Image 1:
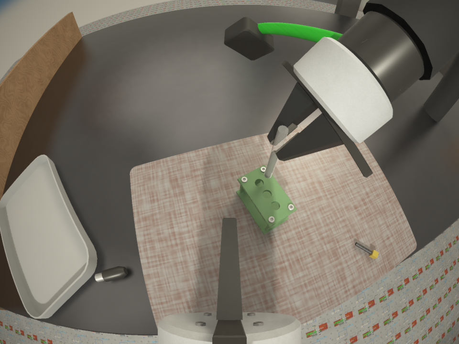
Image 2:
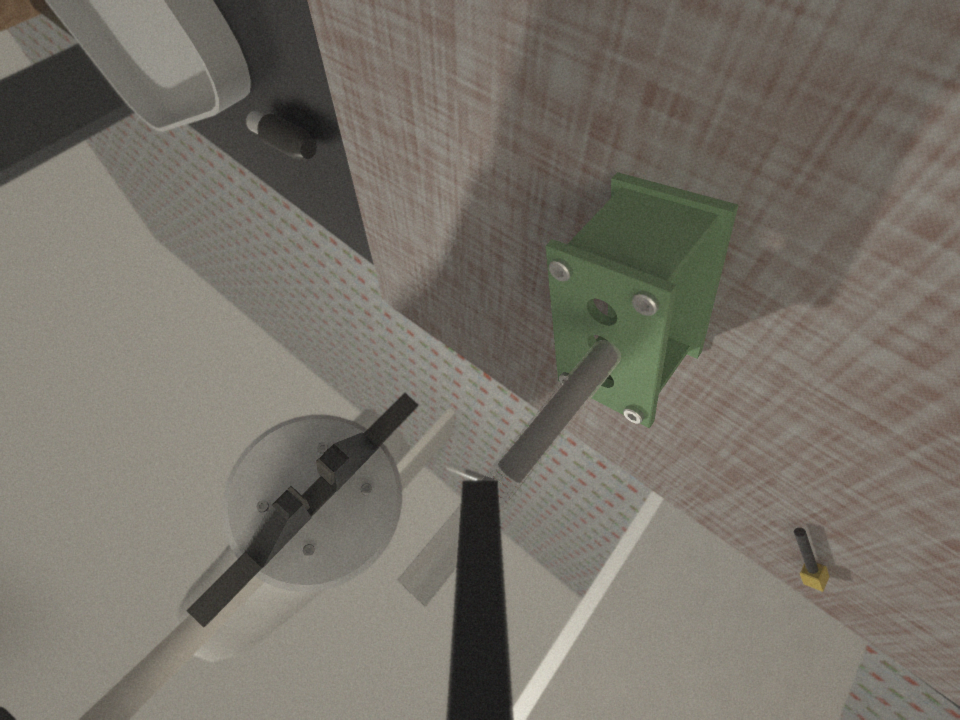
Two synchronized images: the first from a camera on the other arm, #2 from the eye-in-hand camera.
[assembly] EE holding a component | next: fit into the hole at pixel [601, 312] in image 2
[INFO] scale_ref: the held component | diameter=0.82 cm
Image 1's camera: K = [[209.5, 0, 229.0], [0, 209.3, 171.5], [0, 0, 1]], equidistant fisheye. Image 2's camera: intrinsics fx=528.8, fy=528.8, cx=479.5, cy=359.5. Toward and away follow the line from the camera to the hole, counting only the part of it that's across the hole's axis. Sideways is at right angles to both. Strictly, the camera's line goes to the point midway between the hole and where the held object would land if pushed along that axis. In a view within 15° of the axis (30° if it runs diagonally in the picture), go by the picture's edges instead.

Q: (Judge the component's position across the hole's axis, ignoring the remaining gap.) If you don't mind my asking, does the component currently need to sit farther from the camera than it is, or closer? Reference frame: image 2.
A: farther
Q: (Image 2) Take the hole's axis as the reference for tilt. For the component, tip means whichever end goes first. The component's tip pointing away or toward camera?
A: toward
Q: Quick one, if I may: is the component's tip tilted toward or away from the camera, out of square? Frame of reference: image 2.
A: Toward
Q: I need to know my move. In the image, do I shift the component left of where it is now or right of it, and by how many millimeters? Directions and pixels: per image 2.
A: Left of it, 8.0 mm
